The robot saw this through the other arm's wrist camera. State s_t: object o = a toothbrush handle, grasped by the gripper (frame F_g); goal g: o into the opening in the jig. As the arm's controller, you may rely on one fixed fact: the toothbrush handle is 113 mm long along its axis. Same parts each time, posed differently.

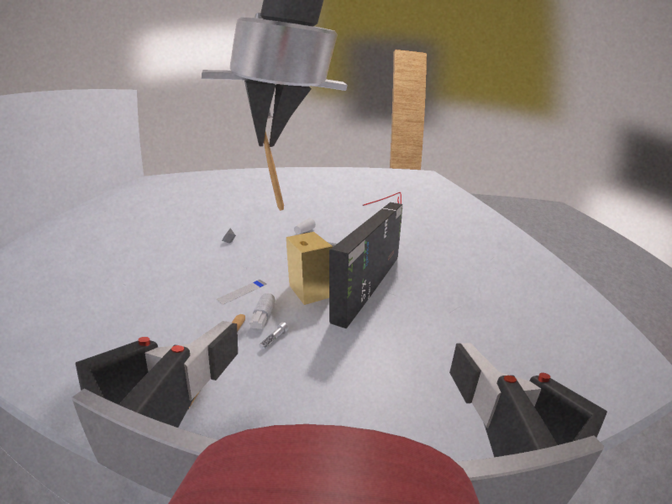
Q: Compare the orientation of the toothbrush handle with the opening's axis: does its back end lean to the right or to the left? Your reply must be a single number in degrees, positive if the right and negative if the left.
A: -11
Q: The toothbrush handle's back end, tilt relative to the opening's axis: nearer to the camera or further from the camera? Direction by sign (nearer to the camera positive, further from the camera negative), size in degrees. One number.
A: -13
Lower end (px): [281, 210]

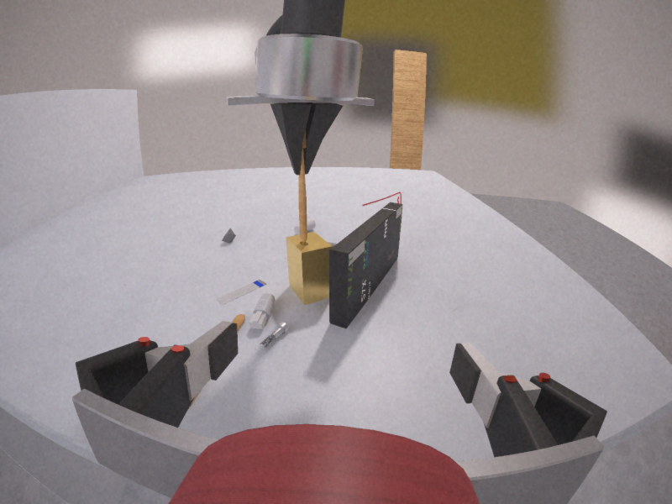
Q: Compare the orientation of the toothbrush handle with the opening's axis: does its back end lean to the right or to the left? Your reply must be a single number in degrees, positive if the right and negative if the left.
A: 0
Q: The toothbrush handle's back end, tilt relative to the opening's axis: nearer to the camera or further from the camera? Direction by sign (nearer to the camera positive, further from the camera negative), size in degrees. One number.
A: 0
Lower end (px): [303, 240]
